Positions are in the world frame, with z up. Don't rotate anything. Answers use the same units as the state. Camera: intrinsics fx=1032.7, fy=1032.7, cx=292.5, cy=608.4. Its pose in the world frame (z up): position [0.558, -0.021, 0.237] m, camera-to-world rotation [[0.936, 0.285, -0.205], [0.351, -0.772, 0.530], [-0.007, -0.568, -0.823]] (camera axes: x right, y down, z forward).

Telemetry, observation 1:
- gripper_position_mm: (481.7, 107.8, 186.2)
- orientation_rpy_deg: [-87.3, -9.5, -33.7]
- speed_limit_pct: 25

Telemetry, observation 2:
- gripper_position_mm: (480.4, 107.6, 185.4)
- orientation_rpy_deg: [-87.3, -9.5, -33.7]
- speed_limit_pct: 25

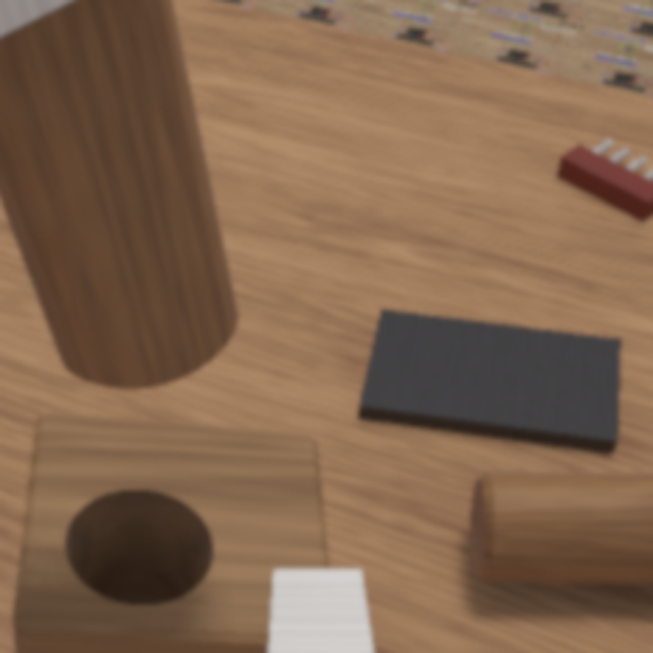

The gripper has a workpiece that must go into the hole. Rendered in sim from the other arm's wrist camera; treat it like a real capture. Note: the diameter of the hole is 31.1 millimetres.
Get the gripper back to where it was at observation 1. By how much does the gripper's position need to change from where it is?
(1.3, 0.2, 0.8)

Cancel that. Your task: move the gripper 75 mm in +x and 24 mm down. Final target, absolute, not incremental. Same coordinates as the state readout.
(555.4, 107.6, 161.4)
